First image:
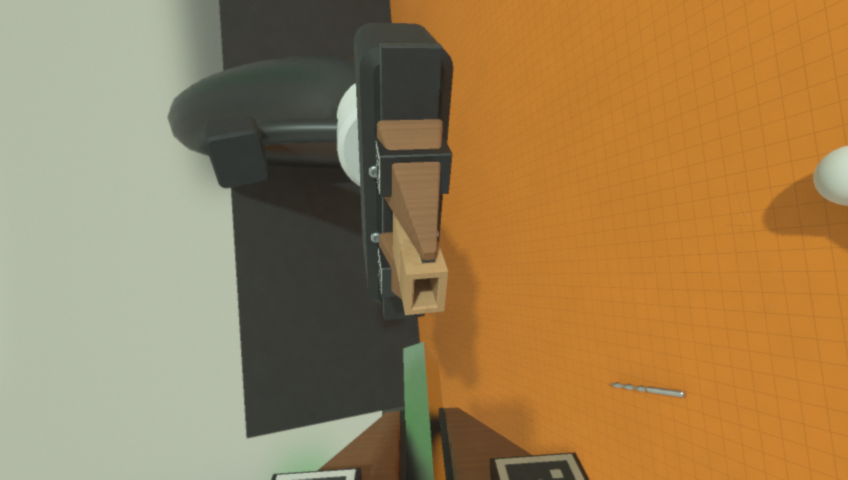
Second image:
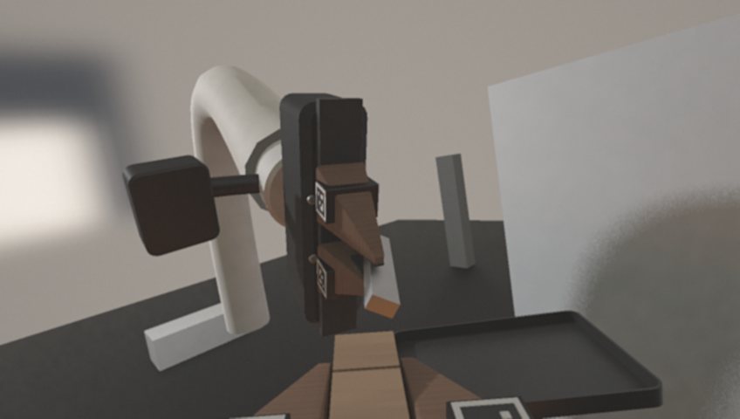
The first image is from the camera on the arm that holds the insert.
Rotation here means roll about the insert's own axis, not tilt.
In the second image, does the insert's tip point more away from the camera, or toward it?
Toward
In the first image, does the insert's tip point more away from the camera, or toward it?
Away
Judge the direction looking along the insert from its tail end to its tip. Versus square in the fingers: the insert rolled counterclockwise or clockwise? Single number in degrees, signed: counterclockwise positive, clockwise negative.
22
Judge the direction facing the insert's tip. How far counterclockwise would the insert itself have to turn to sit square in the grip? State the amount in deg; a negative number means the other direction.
22
